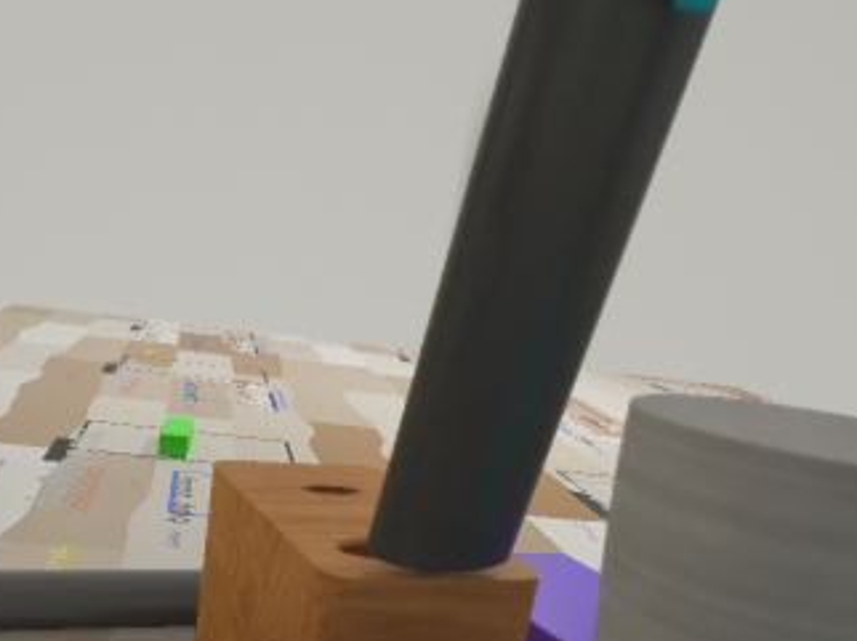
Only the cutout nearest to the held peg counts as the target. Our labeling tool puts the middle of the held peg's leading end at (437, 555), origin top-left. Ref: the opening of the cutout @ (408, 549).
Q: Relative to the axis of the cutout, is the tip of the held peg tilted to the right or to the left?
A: Left
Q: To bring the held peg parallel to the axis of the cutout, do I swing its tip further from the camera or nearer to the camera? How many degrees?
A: Nearer, 11.5°
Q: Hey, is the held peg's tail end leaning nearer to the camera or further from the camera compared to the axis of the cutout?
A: Nearer
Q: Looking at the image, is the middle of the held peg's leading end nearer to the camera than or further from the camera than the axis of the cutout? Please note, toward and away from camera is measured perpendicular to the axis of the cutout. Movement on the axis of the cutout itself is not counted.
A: Nearer
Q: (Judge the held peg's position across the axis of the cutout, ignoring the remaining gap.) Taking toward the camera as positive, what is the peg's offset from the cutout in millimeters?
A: 10.6 mm
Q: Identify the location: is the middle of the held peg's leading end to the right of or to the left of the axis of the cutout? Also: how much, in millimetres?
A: Right, 6.0 mm
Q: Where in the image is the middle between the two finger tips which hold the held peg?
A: (634, 18)
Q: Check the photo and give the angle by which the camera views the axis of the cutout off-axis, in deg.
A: 73.3°
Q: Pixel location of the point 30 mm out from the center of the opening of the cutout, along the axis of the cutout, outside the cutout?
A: (433, 410)
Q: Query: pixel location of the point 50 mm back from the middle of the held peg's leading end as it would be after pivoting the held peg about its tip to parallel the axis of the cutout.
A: (485, 300)
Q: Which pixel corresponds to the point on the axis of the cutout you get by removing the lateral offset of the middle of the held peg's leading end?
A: (411, 536)
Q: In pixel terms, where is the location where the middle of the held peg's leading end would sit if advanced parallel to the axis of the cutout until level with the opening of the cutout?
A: (434, 569)
